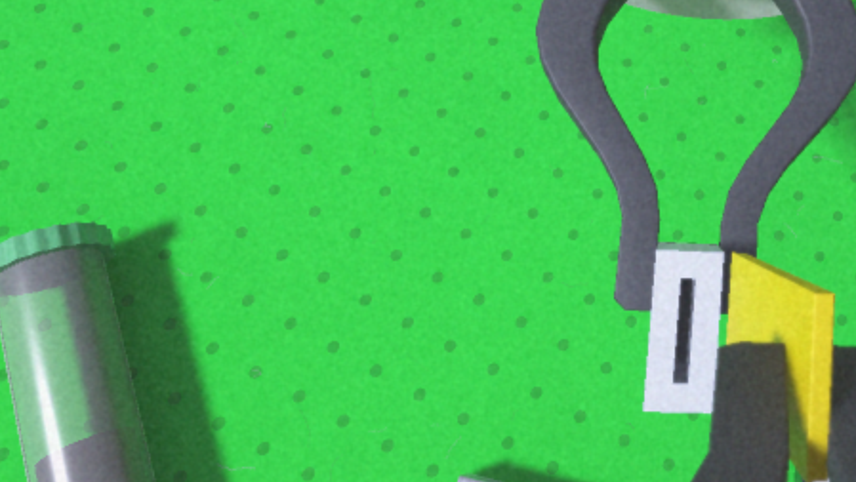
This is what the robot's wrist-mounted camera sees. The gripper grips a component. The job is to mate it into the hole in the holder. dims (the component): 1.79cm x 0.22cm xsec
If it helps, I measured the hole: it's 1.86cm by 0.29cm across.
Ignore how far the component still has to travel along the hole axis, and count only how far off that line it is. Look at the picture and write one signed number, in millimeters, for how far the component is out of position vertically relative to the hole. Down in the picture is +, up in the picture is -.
-6.4 mm
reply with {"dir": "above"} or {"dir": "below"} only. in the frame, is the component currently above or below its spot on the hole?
{"dir": "above"}
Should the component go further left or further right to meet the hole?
left
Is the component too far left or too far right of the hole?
right
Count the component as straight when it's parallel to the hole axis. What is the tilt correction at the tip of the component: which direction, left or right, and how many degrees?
Right, 5°
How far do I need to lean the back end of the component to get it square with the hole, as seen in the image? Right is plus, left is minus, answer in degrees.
-5°
